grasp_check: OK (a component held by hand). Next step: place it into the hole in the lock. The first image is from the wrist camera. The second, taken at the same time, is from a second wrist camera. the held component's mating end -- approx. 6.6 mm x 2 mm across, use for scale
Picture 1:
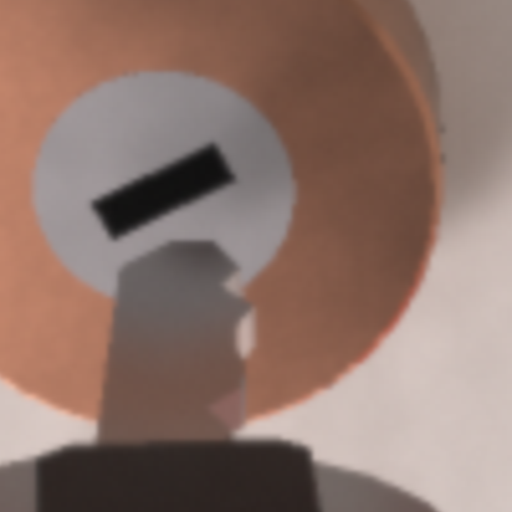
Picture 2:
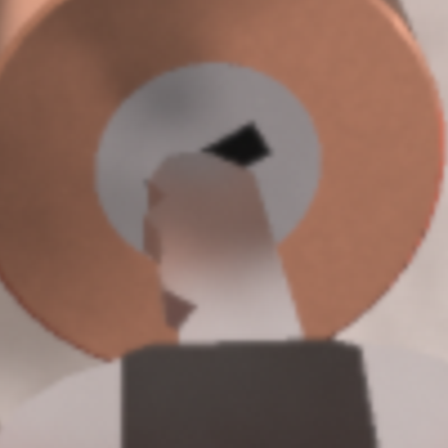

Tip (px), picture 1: [193, 259]
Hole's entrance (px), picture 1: [163, 191]
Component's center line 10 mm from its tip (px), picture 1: [184, 352]
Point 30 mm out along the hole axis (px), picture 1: [124, 493]
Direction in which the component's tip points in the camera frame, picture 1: [0.08, -0.41, 0.91]
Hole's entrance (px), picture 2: [208, 167]
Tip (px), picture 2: [186, 169]
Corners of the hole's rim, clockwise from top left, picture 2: [143, 181], [252, 120], [272, 153], [164, 213]
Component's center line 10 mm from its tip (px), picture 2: [208, 253]
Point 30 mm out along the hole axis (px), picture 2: [284, 433]
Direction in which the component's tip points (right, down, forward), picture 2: [-0.09, -0.43, 0.90]
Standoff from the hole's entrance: 3.9 mm
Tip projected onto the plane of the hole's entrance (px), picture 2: [178, 140]
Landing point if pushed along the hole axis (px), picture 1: [197, 225]
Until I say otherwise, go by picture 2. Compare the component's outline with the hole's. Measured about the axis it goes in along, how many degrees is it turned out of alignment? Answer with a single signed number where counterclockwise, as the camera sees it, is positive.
-28 degrees
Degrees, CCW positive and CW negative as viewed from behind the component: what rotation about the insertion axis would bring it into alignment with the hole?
28°
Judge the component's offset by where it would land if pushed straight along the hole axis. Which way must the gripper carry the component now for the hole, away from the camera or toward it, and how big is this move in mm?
Away from the camera, 2.1 mm.
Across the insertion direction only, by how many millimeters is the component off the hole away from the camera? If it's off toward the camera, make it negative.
-2.1 mm
